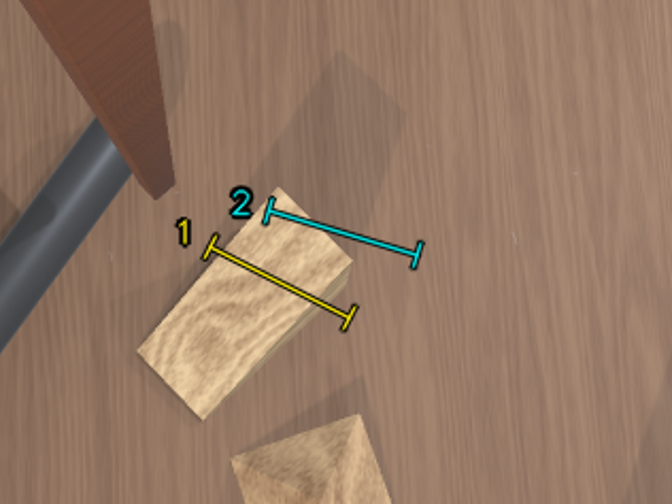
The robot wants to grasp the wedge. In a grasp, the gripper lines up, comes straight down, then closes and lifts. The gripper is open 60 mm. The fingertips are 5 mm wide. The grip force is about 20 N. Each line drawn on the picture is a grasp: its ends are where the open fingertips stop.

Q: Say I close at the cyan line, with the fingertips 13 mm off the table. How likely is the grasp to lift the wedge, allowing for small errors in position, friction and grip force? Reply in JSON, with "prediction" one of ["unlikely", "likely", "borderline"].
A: {"prediction": "unlikely"}
